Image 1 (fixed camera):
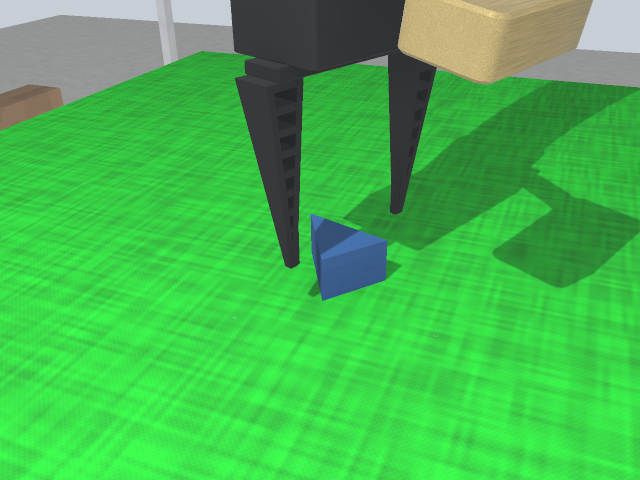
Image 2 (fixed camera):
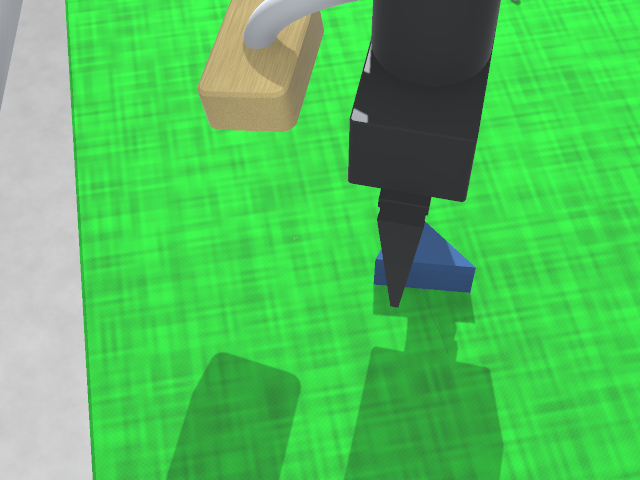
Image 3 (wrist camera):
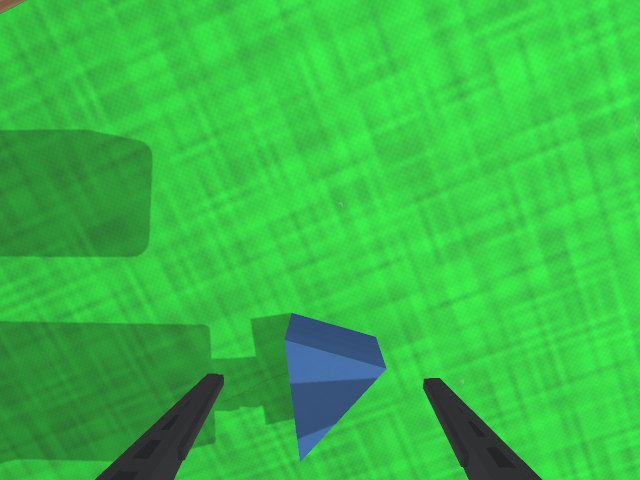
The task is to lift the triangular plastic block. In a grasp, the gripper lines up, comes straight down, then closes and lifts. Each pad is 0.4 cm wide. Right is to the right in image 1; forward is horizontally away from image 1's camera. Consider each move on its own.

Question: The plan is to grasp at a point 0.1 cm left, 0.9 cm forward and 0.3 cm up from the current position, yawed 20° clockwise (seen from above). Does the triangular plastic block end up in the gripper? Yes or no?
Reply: No

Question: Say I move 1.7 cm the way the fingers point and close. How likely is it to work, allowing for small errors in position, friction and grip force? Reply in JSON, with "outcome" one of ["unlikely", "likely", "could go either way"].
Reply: {"outcome": "likely"}

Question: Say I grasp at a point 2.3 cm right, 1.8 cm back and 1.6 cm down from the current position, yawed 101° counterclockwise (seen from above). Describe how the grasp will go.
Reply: A finger hits the triangular plastic block on the way in.

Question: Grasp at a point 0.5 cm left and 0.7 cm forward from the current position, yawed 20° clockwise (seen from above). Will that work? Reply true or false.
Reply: false

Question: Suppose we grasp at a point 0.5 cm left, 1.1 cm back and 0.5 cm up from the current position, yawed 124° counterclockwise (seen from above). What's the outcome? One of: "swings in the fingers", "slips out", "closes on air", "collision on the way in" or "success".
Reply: closes on air

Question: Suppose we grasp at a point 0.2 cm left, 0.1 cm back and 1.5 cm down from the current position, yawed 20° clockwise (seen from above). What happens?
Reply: It's held firmly, and lifts cleanly.
